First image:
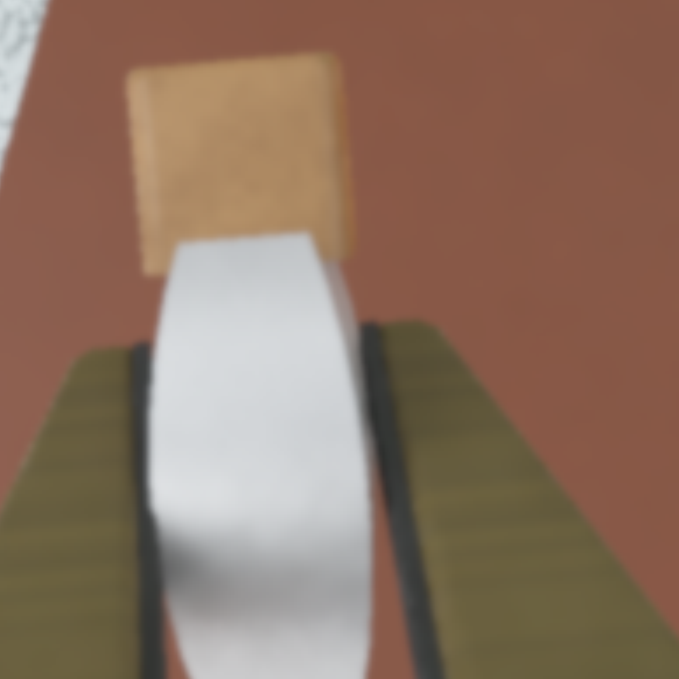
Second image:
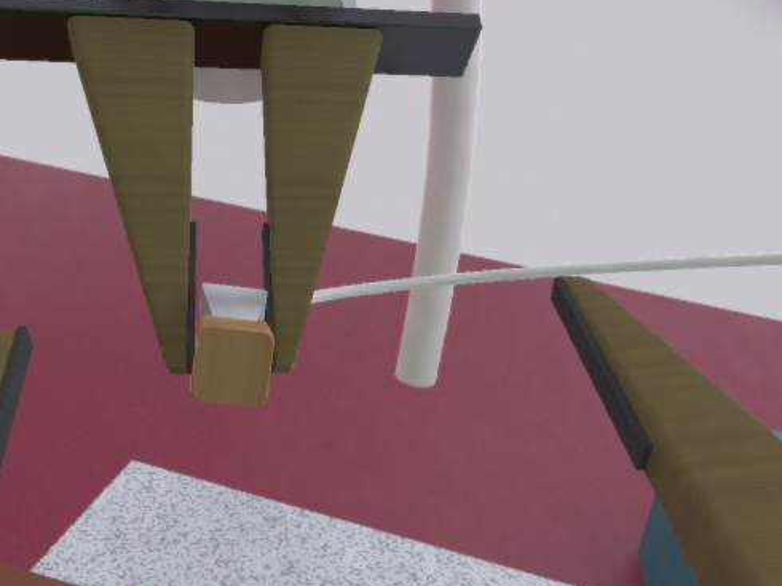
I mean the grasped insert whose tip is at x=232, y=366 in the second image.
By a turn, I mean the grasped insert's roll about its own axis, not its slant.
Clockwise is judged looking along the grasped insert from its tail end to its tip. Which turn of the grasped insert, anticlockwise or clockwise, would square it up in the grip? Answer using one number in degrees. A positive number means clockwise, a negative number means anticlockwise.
6
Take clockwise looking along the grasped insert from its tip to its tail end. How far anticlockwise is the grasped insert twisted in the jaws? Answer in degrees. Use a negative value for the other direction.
-6
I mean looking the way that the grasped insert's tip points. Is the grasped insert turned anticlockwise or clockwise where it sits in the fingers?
Anticlockwise
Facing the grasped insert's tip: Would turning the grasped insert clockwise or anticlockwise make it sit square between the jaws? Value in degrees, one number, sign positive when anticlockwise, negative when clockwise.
6
